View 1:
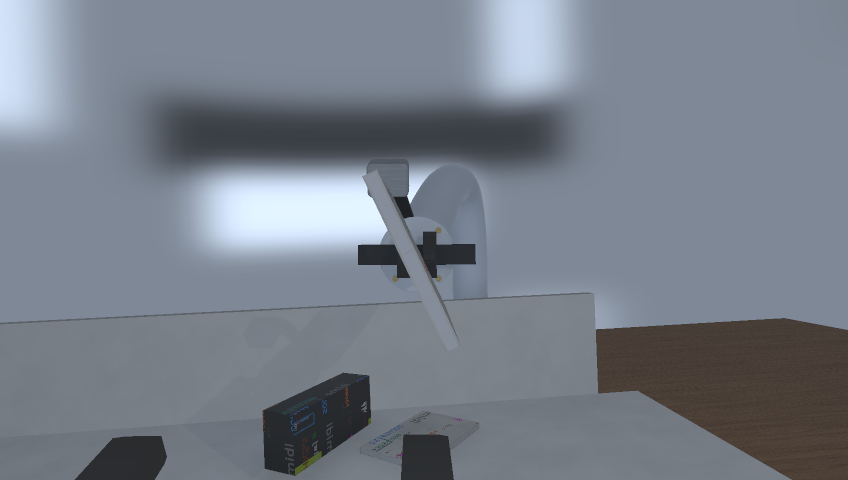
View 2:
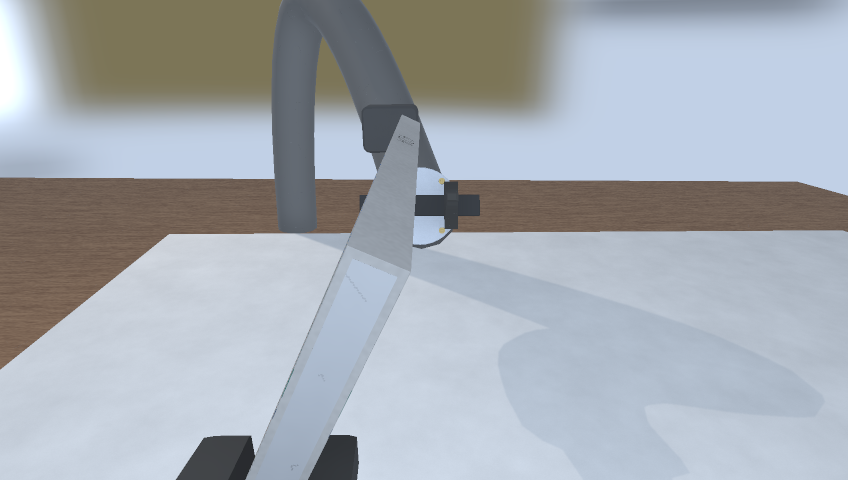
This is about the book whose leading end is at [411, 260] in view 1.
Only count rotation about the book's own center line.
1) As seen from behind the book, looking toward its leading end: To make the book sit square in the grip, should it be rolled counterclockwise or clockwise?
Counterclockwise
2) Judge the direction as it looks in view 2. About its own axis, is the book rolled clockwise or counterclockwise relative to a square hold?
Clockwise
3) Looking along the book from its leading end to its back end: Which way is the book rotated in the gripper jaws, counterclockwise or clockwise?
Counterclockwise
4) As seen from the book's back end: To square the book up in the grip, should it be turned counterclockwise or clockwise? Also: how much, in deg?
25.2 degrees counterclockwise
